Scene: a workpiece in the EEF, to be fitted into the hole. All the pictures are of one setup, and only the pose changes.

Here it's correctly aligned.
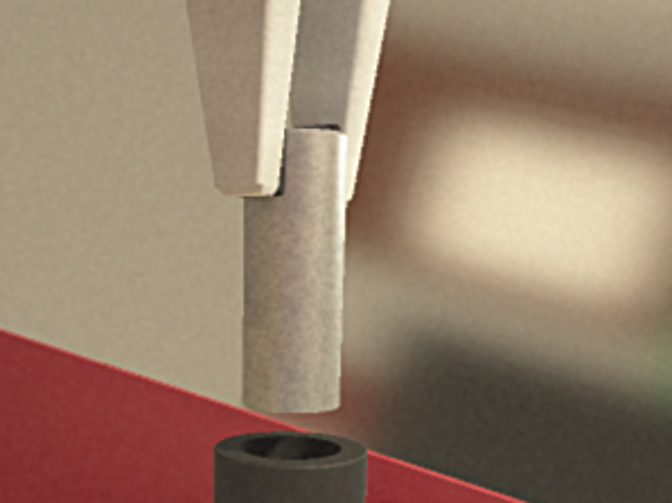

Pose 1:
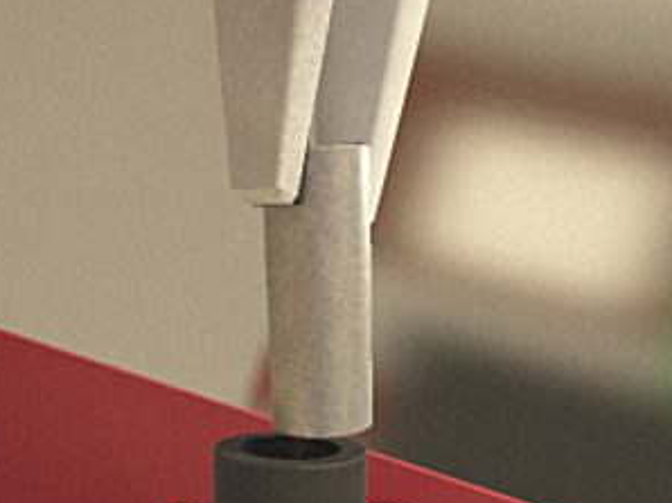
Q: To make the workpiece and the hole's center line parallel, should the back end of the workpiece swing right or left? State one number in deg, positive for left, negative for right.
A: -3.2
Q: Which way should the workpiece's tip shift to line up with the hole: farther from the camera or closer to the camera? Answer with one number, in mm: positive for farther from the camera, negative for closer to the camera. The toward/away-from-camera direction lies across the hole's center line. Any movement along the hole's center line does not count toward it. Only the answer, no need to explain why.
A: +3.0
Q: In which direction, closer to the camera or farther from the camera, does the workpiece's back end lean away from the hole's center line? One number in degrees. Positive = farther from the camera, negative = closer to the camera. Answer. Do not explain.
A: -4.6
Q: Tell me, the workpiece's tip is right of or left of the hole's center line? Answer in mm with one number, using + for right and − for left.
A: +6.0
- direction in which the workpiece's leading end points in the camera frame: [0.06, 0.96, 0.28]

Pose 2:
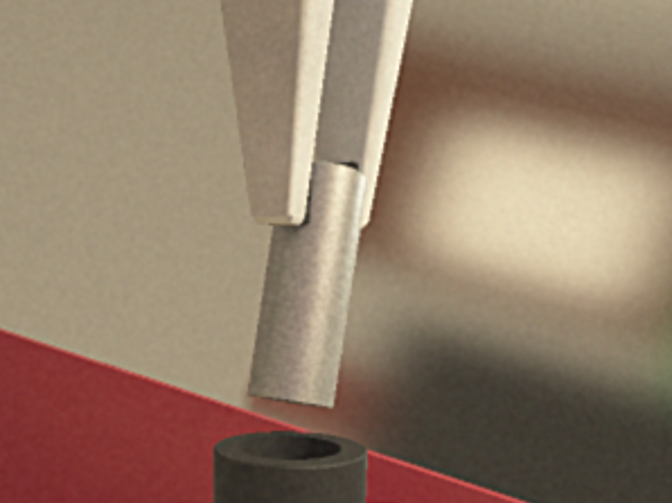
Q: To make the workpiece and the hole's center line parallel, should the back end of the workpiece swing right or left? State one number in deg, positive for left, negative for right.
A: +7.5
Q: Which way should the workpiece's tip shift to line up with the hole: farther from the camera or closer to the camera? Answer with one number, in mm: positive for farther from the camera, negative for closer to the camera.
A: -16.6
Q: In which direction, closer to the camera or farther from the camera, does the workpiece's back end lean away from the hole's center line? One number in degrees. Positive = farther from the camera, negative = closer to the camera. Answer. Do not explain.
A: +12.1
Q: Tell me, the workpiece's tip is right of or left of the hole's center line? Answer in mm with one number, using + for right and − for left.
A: -0.2
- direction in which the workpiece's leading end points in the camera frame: [-0.15, 0.99, 0.01]
